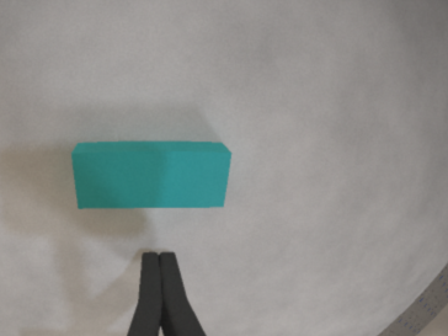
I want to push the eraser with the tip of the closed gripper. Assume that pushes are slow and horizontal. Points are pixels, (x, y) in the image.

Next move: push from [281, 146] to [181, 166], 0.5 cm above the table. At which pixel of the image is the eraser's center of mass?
[151, 174]

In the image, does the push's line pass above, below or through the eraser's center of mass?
Through it

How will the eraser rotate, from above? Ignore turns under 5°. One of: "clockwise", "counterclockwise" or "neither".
neither
